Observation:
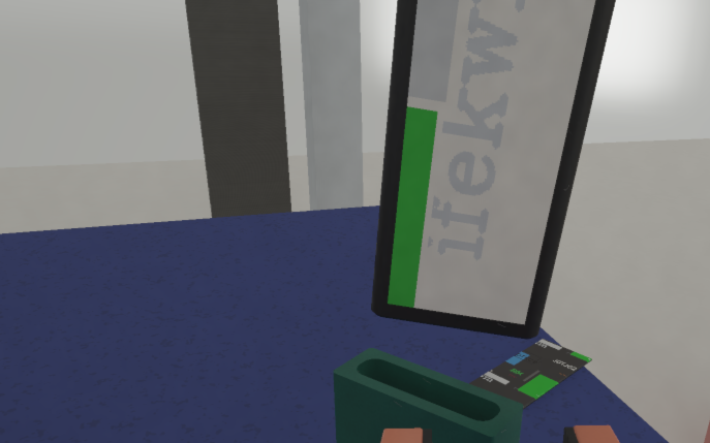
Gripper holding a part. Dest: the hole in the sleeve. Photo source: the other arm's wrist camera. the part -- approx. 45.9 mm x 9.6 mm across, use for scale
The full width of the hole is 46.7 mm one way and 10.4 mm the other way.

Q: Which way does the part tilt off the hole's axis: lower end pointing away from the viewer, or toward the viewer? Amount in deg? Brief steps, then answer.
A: If it were straight, the part would be seen about 63° from end-on
It's seen about 60° from end-on
Its top leans 63 - 60 = 3° toward the viewer, so its lower end points away from the viewer
Answer: 3° away

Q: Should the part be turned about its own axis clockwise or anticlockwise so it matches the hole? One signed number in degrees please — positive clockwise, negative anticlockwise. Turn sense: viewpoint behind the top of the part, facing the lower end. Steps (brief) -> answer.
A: Across its lower end, its midline runs from [375, 309] to [533, 333]
Matched to the hole, that would run from [391, 293] to [525, 352]
So it's rolled about 29° anticlockwise
Answer: 29

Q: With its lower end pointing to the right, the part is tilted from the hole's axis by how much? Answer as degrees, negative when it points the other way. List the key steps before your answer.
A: Lower end at [454, 321]
50 mm back along its center line: [483, 140]
If it were straight, that would be at [464, 135]
The difference has a component of 19.1 px to the right
At about 4.21 px/mm, that's 19.1 / 4.21 = 4.5 mm
Its top leans asin(4.5 / 50) = 5° that way, so its lower end points to the left
Answer: -5

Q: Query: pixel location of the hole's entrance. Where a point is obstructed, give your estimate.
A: [425, 387]

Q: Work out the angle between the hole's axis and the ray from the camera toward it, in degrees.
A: 57

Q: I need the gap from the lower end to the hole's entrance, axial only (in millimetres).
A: 21.9

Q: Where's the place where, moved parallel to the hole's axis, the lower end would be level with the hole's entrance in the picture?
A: [451, 389]
